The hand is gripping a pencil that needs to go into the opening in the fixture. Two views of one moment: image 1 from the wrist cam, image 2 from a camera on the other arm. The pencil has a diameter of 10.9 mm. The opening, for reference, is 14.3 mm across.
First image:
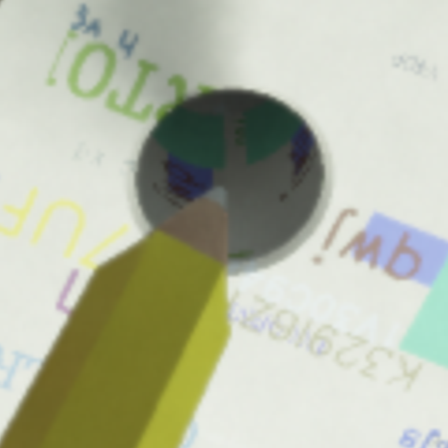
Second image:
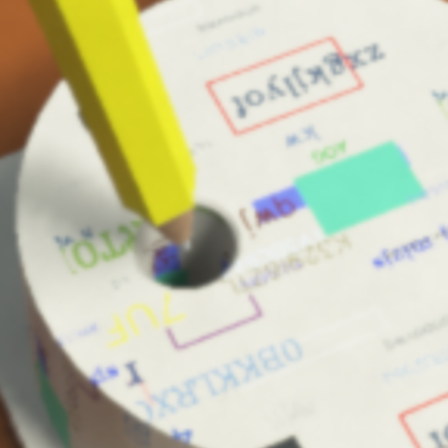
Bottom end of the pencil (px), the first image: (218, 192)
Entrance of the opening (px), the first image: (229, 181)
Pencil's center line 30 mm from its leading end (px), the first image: (129, 368)
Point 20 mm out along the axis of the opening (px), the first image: (235, 302)
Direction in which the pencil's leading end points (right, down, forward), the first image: [0.30, -0.58, 0.76]
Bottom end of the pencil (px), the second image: (185, 248)
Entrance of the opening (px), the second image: (184, 242)
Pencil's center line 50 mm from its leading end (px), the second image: (112, 75)
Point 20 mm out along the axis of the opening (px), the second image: (183, 157)
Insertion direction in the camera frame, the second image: [0.00, 0.68, 0.73]
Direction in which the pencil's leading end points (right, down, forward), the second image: [0.16, 0.55, 0.82]
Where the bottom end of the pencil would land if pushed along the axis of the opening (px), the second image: (185, 249)
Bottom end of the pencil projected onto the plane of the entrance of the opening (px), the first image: (218, 191)
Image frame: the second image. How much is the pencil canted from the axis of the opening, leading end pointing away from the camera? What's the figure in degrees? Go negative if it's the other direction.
9
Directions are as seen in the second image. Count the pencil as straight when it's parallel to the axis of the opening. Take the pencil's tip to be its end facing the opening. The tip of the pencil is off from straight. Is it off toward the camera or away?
away
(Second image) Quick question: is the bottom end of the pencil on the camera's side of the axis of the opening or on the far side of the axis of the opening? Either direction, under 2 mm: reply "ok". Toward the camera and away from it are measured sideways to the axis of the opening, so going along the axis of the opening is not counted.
ok
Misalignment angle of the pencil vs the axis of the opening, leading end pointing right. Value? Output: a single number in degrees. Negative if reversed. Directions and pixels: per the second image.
10
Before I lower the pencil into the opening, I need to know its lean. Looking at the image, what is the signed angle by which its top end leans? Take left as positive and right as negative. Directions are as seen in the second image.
10°
